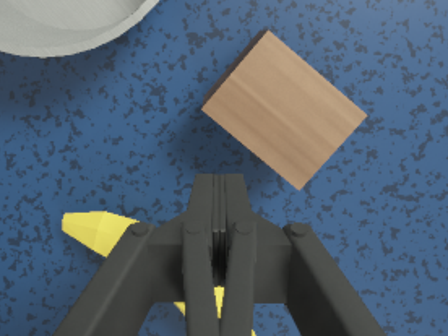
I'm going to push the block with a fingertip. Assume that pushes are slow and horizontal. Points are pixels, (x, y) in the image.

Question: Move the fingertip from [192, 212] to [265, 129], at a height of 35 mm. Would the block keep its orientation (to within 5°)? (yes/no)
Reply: yes
